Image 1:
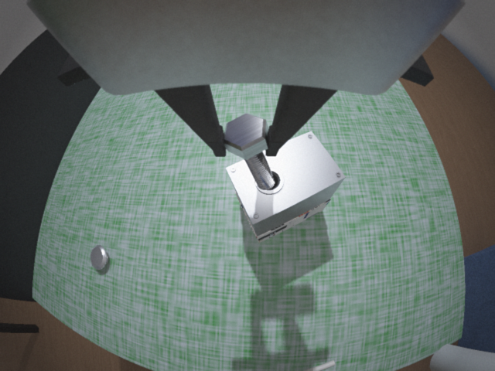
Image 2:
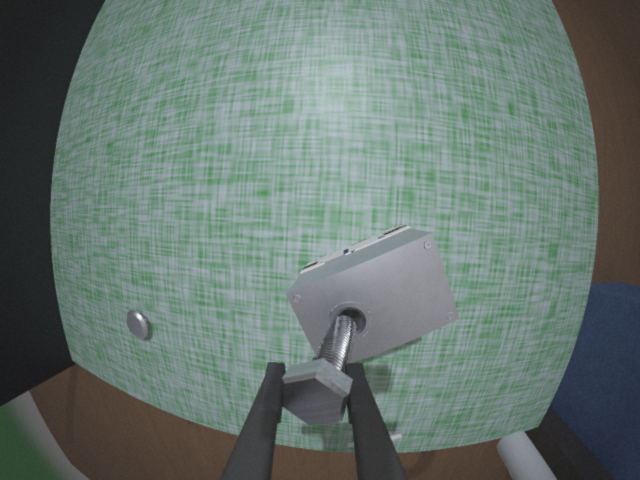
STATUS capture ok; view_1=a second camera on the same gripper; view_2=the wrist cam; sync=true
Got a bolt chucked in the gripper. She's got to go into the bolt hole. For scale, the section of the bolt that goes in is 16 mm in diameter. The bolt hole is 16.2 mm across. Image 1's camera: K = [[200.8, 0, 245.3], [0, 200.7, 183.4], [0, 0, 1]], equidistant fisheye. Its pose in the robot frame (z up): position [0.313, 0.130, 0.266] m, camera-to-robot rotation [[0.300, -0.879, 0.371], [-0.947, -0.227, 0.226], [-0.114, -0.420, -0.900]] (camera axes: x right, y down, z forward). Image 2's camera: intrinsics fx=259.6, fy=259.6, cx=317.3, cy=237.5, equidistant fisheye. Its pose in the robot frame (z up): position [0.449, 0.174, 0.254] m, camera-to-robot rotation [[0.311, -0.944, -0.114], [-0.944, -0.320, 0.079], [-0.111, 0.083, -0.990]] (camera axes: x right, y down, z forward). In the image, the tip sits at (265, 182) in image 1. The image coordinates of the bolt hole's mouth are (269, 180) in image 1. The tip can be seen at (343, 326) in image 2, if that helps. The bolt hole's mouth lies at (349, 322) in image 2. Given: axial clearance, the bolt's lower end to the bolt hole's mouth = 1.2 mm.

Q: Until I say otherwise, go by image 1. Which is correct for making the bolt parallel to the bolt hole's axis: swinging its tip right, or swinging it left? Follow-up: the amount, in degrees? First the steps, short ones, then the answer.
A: Tip at (265, 182)
50 mm back along its center line: (252, 151)
If it were straight, that would be at (263, 150)
The difference has a component of 10.5 px left
At about 1.5 px/mm, that's 10.5 / 1.5 = 7.0 mm
Its tail end leans asin(7.0 / 50) = 8° that way, so its tip points right
Answer: 8° left

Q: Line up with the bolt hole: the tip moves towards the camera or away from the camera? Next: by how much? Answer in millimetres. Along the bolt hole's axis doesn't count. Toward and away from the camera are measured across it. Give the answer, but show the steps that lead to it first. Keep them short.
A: Image 1: tip at (265, 182), bolt hole at (269, 180)
Image 2: tip at (343, 326), bolt hole at (349, 322)
Let g be the gap along the axis, d the offset away from image 1's camera, and s the offset to the right in image 1
s ≈ -3.5 mm
In image 1 it looks -2.0 mm out along the axis: 0.44 g + 0.9 d + 0.02 s = -2.0
In image 2 it looks 2.7 mm out along the axis: 0.4 g - 0.92 d + 0.06 s = 2.7
Solving: g = 1.1 mm, d = -2.7 mm
Answer: 2.7 mm away
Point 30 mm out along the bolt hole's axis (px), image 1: (268, 162)
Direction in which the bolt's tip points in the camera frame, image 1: [0.25, 0.41, 0.88]
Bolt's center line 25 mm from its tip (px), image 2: (336, 345)
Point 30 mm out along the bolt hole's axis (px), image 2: (350, 345)
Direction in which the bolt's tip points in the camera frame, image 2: [0.25, -0.08, 0.97]
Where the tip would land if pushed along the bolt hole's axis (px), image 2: (343, 325)
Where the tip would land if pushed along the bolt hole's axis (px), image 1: (265, 182)

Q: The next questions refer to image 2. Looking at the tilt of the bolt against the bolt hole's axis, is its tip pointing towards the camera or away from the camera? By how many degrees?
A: 0°
